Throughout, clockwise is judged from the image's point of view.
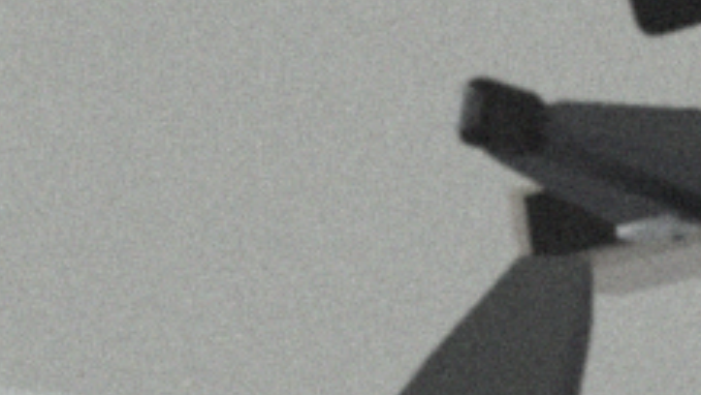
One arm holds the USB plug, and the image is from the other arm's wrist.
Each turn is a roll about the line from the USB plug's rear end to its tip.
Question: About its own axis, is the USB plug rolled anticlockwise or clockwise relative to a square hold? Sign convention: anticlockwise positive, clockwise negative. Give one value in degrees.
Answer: -19
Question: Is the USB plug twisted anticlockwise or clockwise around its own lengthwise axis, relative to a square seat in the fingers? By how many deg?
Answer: 19° clockwise
